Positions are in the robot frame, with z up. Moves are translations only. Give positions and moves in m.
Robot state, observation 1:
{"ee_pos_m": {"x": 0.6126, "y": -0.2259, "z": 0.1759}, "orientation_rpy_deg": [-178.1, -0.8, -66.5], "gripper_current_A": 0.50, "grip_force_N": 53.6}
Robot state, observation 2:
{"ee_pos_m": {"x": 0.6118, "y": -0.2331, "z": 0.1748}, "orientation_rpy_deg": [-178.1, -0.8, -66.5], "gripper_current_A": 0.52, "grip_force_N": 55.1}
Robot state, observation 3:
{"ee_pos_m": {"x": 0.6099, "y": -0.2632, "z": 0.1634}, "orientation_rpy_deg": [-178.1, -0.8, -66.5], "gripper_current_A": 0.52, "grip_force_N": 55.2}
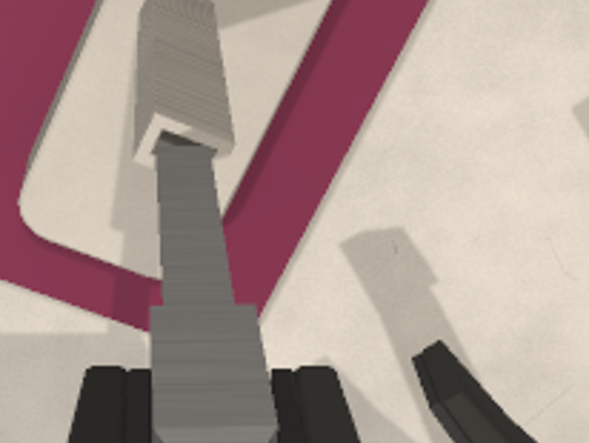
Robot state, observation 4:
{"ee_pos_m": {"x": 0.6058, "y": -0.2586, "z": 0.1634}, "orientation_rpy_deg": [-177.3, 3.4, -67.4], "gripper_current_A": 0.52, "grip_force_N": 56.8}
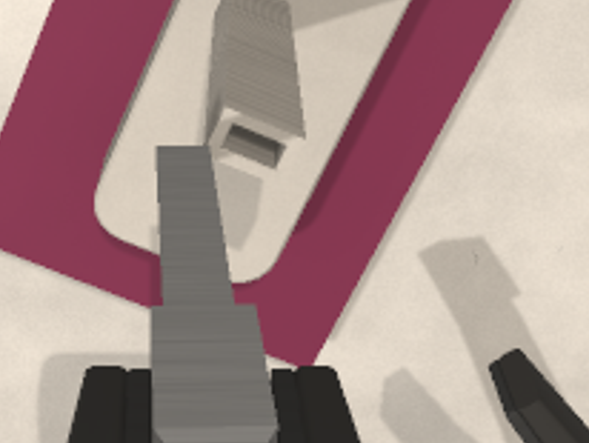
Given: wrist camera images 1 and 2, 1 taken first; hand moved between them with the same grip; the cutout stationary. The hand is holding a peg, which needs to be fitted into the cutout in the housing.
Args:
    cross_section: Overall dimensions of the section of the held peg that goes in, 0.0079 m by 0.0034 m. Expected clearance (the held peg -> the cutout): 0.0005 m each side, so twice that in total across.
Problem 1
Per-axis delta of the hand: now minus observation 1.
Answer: {"x": -0.0068, "y": -0.0327, "z": -0.0125}

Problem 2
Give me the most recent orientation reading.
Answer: [-177.3, 3.4, -67.4]

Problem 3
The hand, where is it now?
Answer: {"x": 0.6058, "y": -0.2586, "z": 0.1634}
